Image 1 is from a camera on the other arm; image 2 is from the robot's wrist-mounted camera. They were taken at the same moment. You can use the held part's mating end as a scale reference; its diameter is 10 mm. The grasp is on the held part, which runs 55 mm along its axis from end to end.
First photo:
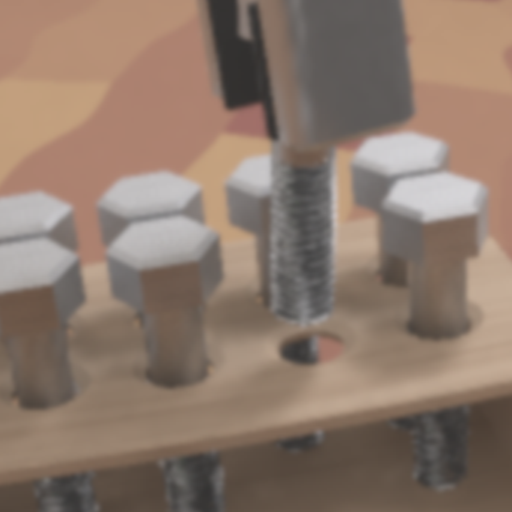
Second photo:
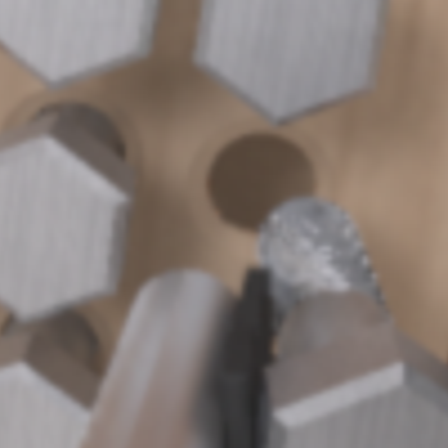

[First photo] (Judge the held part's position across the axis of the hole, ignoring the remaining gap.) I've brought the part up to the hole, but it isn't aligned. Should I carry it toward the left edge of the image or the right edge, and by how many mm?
The right edge, 0.9 mm
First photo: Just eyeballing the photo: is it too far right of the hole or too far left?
It's too far left.
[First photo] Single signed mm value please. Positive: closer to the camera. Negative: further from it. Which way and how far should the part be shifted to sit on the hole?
-5.3
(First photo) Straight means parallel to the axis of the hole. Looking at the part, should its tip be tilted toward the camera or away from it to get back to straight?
toward
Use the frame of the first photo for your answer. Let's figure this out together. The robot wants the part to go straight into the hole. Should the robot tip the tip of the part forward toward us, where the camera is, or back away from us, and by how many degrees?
Forward toward us, 4 degrees.
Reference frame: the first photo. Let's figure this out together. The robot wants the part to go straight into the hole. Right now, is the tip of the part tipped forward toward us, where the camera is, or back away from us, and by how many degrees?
Back away from us, 4 degrees.
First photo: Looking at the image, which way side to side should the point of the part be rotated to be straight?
Right
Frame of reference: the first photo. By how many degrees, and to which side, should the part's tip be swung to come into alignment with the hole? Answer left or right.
5 degrees, right
